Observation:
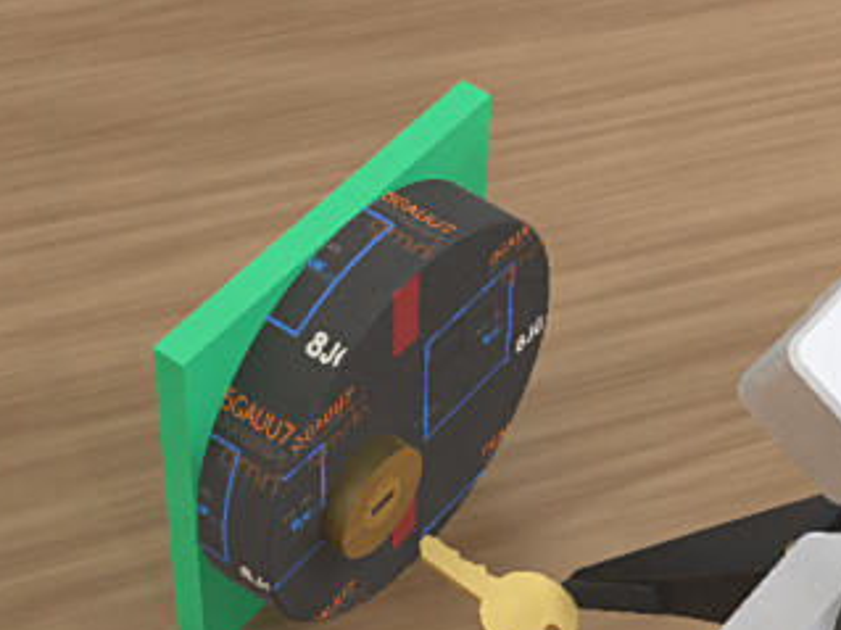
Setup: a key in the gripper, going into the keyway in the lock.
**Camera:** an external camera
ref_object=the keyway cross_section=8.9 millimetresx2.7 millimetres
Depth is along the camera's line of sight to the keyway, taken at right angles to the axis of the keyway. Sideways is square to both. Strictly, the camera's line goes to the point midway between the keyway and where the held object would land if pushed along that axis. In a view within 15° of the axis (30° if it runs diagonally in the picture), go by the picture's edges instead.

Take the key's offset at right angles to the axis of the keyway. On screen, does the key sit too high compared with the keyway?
No
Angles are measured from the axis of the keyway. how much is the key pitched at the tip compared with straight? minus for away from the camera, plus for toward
+8°
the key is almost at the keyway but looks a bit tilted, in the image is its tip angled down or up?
its tip is angled up.
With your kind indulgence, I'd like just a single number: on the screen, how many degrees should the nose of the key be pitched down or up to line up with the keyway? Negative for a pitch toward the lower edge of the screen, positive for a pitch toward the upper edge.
-4°
